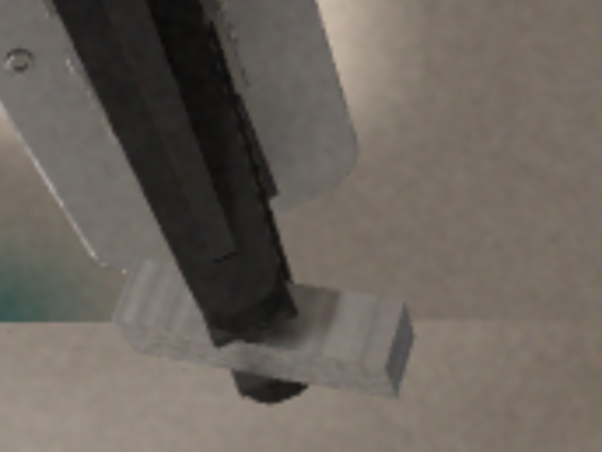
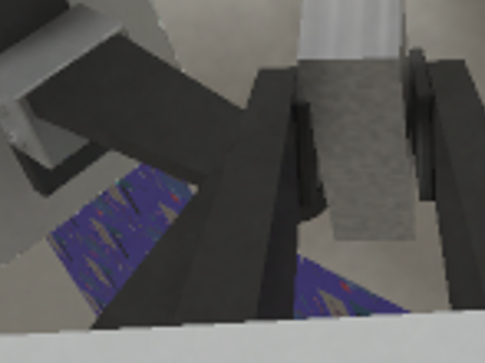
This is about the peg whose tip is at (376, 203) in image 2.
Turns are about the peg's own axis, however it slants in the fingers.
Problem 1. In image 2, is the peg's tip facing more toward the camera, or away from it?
away
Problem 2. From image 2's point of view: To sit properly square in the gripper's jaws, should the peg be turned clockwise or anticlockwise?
anticlockwise
